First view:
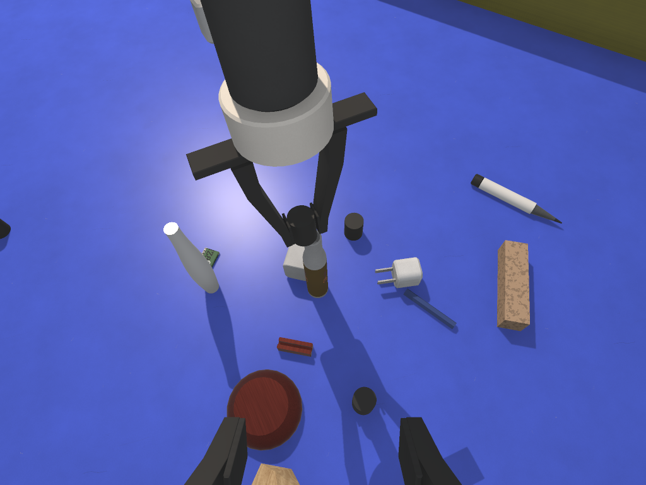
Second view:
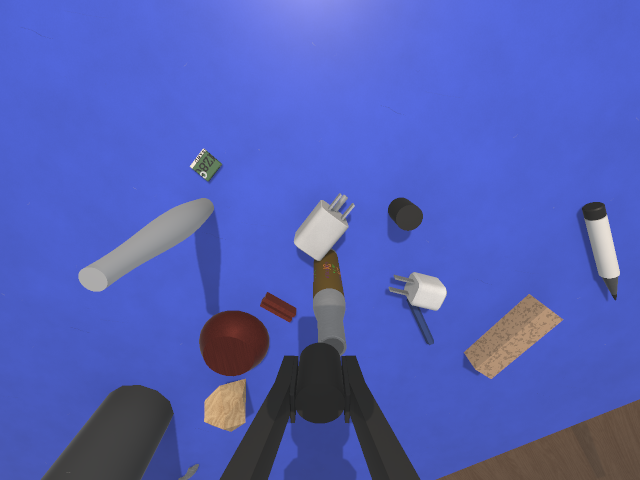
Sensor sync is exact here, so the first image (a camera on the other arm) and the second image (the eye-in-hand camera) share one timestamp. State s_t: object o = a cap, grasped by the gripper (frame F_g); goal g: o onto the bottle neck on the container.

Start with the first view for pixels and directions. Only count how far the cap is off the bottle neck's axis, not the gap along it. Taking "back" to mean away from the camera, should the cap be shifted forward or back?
back
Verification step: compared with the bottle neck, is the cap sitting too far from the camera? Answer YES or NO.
NO
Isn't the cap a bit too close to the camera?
Yes
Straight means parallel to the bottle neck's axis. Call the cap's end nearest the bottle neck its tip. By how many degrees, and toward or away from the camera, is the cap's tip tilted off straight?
5 degrees, toward the camera.
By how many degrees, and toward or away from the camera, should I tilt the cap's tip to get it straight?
5 degrees, away from the camera.
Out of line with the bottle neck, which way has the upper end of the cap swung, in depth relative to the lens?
Away from the lens
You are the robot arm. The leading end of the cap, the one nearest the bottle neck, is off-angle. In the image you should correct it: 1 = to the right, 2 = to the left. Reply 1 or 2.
2
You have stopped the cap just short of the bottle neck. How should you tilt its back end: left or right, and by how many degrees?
Right, 2°
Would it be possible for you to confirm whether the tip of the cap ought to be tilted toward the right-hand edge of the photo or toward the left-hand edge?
It ought to be tilted toward the left-hand edge.
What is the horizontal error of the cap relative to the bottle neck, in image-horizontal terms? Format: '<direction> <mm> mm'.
left 6.1 mm
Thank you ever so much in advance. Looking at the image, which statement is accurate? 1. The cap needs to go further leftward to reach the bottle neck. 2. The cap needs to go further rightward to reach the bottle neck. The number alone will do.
2
